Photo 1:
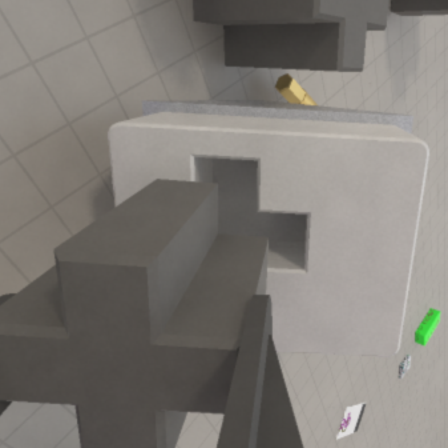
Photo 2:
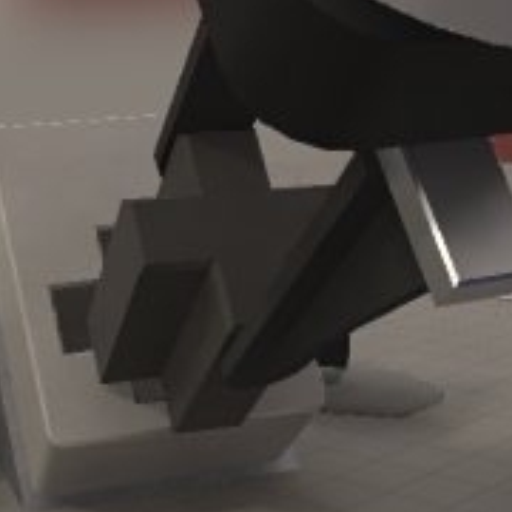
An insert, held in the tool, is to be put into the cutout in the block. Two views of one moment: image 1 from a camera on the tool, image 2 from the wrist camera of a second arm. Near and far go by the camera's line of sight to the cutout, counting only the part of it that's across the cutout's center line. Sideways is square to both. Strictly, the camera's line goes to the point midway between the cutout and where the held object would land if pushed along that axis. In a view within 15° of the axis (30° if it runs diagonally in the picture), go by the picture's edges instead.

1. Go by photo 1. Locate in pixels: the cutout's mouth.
(226, 239)
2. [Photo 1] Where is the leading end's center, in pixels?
(190, 256)
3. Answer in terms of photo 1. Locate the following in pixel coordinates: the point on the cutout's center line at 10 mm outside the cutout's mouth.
(218, 254)
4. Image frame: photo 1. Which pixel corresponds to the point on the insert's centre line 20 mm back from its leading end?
(167, 292)
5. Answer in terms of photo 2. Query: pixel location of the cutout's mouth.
(152, 308)
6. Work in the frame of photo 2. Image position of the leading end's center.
(185, 344)
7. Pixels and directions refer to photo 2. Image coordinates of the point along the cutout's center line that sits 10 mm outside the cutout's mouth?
(161, 286)
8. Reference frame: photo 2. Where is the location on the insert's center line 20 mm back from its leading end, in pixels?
(206, 300)
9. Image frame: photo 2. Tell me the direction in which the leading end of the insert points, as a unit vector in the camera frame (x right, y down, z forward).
[-0.20, 0.35, 0.91]
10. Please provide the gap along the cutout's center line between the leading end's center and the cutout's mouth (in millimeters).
0
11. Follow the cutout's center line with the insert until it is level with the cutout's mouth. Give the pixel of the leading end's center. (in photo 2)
(185, 344)
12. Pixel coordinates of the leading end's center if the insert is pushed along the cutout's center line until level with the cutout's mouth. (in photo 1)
(190, 256)
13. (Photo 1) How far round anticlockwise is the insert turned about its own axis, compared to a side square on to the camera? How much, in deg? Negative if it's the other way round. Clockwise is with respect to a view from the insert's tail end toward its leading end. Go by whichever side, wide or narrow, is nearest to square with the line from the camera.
30
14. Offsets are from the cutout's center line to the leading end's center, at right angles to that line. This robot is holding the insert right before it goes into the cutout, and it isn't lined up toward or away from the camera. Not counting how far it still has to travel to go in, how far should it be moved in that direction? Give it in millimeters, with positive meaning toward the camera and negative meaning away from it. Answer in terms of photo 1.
+9 mm
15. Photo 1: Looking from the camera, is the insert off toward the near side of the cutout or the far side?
Far side
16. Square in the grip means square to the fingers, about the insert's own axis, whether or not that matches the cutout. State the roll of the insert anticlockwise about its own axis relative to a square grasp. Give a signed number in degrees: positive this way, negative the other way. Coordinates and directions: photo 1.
-4
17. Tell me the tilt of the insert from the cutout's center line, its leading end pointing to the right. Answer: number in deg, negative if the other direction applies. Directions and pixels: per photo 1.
0
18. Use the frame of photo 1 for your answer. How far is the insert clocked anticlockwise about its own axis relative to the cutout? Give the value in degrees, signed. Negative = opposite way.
-1
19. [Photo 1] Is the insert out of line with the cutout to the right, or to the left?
left
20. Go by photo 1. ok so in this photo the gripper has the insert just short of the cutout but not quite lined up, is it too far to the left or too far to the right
too far to the left
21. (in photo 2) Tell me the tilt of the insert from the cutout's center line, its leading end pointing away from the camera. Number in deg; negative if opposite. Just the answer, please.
0
